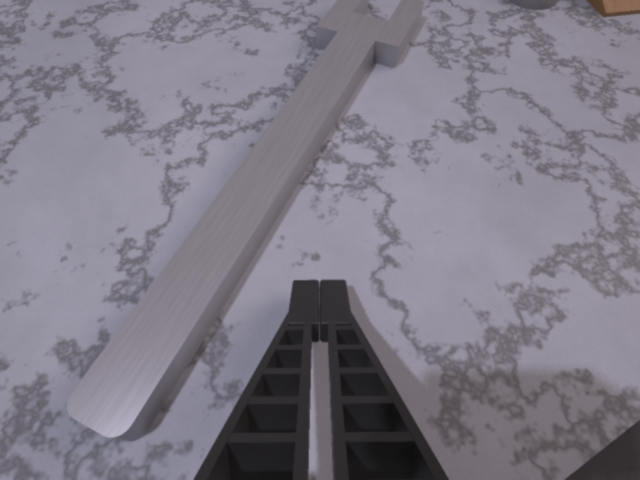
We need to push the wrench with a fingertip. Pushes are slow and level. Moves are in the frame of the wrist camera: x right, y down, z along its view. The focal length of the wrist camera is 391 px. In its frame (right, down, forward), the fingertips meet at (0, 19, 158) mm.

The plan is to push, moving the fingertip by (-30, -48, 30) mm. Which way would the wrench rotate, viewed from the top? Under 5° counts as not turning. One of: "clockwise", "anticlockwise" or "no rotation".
clockwise
